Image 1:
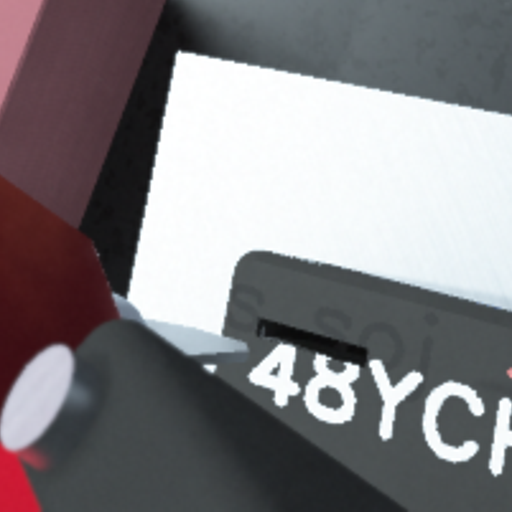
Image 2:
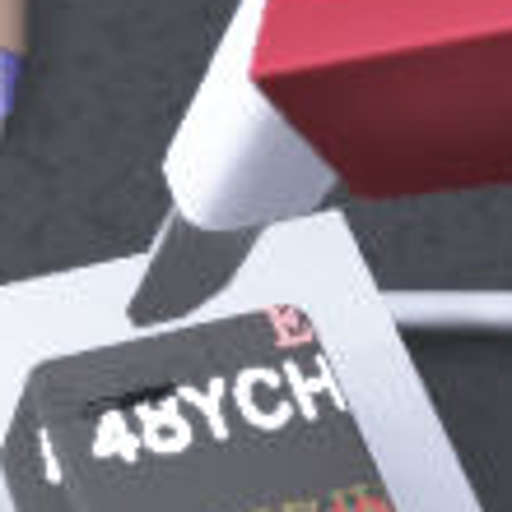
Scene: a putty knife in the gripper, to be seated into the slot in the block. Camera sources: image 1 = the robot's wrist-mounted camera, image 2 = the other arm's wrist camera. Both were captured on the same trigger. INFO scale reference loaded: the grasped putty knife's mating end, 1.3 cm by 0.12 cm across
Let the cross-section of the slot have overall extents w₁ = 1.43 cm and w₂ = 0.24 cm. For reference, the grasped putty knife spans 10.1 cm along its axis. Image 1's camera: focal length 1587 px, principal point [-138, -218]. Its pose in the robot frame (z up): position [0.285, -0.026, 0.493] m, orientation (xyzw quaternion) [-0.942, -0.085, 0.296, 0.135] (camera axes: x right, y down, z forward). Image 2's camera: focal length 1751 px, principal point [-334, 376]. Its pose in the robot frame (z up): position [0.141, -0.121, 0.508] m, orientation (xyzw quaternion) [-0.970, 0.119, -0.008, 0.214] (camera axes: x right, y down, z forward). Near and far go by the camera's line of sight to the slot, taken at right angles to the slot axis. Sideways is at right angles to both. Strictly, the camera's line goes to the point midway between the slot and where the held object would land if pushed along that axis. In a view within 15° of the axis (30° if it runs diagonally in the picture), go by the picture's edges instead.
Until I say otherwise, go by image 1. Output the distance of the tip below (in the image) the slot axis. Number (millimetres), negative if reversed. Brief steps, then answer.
Tip at [218, 337], slot at [310, 342]
Gap along the axis ≈ 27.3 mm
Pushed straight in, it lands at [295, 343]
Its miss has a component of 2.2 px down in the image
Scale that way ≈ 8.27 px/mm
Offset = 2.2 / 8.27 = 0.3 mm
Answer: 0.3

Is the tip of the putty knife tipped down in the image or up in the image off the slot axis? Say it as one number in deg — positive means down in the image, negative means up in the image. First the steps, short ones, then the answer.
Tip at [218, 337]
10 mm back along its center line: [184, 339]
If it were straight, that would be at [185, 334]
The difference has a component of 4.3 px down in the image
At about 9.64 px/mm, that's 4.3 / 9.64 = 0.4 mm
Its tail end leans asin(0.4 / 10) = 2° that way, so its tip points up in the image
Answer: -2
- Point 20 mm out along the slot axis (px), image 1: [257, 337]
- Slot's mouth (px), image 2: [127, 401]
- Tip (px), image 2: [158, 322]
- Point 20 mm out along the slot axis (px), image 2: [158, 339]
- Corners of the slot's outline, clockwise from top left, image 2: [75, 405], [172, 382], [178, 397], [81, 420]
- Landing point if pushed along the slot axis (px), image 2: [115, 408]

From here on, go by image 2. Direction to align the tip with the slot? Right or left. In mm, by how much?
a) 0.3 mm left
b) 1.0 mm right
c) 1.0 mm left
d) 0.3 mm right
b
